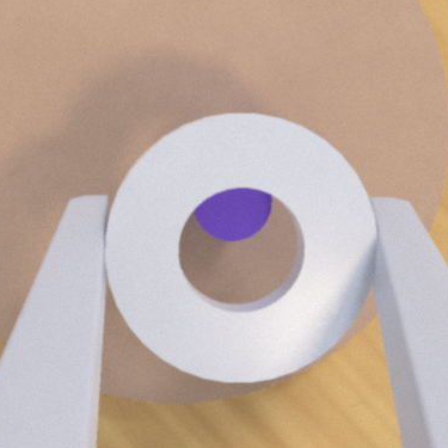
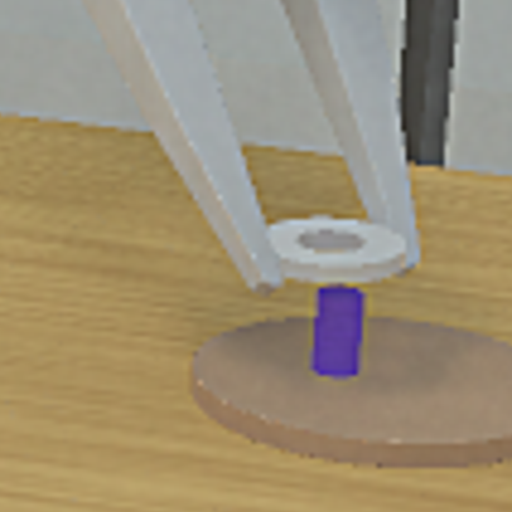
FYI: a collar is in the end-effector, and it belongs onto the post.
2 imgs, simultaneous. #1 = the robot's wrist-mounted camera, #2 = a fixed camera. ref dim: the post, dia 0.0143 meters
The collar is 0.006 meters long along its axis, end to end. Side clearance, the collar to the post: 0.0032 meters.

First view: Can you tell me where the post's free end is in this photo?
[232, 202]
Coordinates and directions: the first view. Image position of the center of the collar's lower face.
[236, 244]
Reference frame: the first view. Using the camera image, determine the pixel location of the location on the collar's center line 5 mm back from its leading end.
[241, 250]
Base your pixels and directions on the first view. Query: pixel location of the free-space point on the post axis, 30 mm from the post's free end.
[248, 230]
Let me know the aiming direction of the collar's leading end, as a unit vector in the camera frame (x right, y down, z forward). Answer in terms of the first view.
[-0.02, -0.11, 0.99]
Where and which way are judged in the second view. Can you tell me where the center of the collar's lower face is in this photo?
[330, 259]
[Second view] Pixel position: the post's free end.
[341, 292]
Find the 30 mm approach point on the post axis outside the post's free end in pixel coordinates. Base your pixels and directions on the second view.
[349, 192]
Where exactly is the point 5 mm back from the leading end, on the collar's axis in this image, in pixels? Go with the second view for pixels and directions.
[331, 243]
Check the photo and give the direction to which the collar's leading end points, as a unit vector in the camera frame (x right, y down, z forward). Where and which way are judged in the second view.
[-0.05, 0.90, 0.43]
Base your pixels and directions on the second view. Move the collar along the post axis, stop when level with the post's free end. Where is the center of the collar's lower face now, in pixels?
[328, 287]
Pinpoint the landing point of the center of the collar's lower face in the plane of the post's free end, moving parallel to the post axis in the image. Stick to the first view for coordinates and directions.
[232, 235]
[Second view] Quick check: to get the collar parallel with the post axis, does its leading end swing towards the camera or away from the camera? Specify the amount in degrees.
2° towards
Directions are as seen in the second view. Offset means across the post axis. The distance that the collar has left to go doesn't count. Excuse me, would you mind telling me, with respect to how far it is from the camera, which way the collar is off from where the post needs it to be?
Too far from the camera
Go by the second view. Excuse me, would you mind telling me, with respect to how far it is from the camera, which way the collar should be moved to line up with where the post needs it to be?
Nearer the camera
